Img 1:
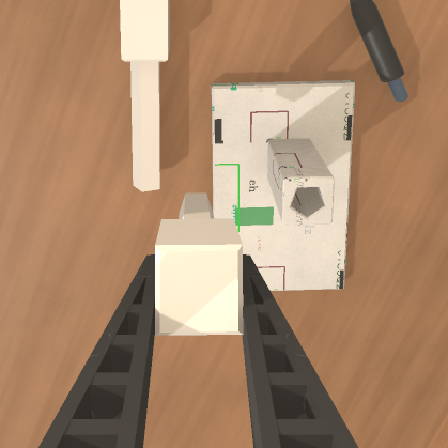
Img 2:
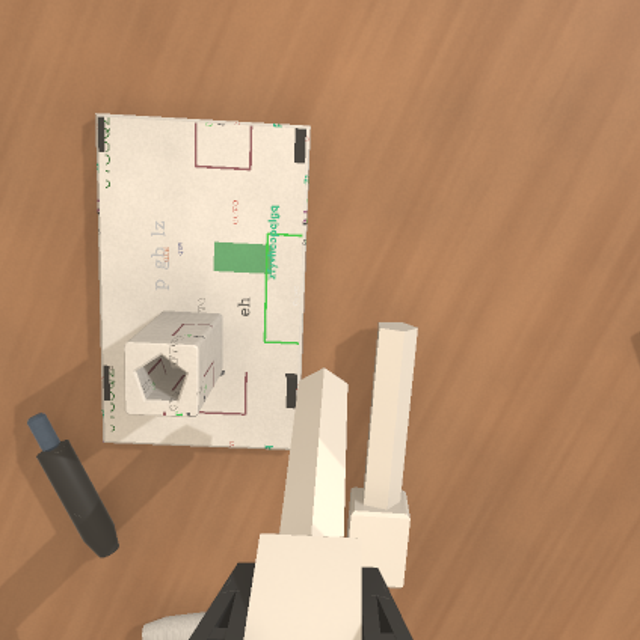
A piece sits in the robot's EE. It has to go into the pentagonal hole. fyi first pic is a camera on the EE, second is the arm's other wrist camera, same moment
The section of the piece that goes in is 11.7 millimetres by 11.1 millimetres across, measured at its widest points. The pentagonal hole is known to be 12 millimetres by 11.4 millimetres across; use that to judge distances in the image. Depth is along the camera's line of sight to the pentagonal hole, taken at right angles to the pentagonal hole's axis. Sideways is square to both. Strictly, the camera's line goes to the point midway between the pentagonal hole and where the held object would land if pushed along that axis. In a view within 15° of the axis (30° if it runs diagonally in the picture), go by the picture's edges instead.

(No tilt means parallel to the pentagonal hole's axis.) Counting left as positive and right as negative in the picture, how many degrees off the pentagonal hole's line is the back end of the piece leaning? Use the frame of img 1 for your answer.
-4°

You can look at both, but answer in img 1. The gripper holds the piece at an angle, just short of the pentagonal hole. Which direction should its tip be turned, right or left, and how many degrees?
Right, 4 degrees

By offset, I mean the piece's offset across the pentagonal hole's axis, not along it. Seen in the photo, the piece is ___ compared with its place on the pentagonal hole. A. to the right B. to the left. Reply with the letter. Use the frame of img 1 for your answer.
B

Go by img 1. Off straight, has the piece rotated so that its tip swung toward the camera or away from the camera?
Away from the camera

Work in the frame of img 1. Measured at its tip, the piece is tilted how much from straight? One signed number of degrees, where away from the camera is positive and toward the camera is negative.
+17°
